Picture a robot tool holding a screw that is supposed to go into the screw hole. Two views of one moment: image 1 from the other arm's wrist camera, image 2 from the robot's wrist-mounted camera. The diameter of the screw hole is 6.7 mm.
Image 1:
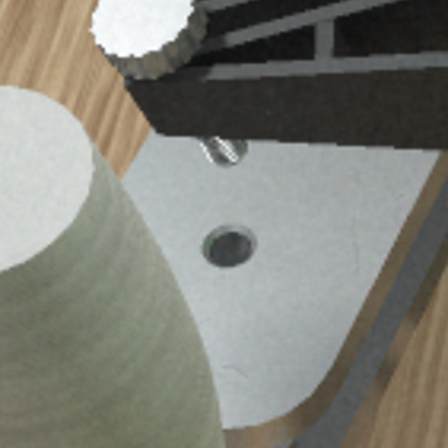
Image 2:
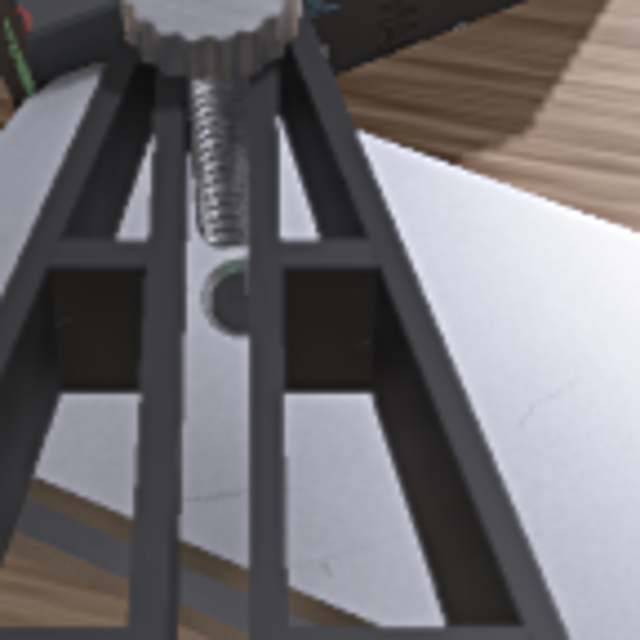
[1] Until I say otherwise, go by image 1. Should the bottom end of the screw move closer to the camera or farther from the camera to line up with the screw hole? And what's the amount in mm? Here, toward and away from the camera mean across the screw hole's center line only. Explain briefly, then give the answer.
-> Image 1: tip at [229, 151], screw hole at [229, 245]
Image 2: tip at [230, 224], screw hole at [243, 297]
Let g be the gap along the axis, d the offset away from image 1's camera, and s the offset to the right in image 1
s ≈ 4.1 mm
In image 1 it looks 13.0 mm out along the axis: 0.61 g + 0.79 d - 0.01 s = 13.0
In image 2 it looks -1.2 mm across the axis (right is positive): 0.96 d + 0.28 s = -1.2
Solving: g = 24.5 mm, d = -2.4 mm
Answer: farther, 2.4 mm

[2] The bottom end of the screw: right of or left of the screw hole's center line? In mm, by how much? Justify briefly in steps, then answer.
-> Tip at [229, 151], screw hole at [229, 245]
Gap along the axis ≈ 24.3 mm
Pushed straight in, it lands at [258, 250]
Its miss has a component of 26.7 px right
Scale that way ≈ 6.52 px/mm
Offset = 26.7 / 6.52 = 4.1 mm
Answer: right, 4.1 mm

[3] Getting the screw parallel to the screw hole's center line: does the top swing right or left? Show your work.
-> Tip at [229, 151]
30 mm back along its center line: [147, 20]
If it were straight, that would be at [187, 7]
The difference has a component of 42.6 px left
At about 7.67 px/mm, that's 42.6 / 7.67 = 5.6 mm
Its top leans asin(5.6 / 30) = 11° that way, so its tip points right
Answer: right
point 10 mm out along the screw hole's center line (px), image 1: [217, 206]
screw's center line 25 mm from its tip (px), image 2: [214, 30]
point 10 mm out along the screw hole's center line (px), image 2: [243, 251]
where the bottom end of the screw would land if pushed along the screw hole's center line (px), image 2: [231, 341]
